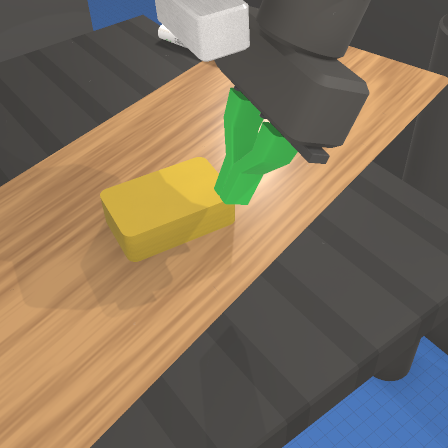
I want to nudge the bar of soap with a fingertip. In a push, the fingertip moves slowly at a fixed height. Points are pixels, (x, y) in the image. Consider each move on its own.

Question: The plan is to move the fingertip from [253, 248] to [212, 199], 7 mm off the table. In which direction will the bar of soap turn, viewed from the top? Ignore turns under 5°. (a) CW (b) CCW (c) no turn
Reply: b

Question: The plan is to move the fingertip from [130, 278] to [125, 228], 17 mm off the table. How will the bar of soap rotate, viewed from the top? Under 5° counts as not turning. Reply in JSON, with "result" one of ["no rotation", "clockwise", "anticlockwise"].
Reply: {"result": "clockwise"}

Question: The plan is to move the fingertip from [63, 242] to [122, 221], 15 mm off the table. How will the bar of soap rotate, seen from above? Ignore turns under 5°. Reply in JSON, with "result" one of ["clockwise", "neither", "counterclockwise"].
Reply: {"result": "neither"}

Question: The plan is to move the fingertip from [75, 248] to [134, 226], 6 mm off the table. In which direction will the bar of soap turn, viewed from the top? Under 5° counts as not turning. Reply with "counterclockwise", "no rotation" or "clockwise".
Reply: no rotation

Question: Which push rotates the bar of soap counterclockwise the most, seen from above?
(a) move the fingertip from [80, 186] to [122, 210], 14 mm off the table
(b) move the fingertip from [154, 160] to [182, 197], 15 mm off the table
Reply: (a)

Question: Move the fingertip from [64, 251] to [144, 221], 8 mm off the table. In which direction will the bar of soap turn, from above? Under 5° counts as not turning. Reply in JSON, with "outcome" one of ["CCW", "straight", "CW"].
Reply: {"outcome": "straight"}

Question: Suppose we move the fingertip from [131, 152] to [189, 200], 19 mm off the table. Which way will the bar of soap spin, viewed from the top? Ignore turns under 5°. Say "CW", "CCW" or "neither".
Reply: CW

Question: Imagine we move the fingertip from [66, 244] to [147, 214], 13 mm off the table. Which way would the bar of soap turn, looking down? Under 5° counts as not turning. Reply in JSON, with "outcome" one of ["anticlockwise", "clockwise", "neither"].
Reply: {"outcome": "neither"}

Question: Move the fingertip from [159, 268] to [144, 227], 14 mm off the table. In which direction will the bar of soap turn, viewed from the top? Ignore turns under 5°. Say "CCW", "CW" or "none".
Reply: CW
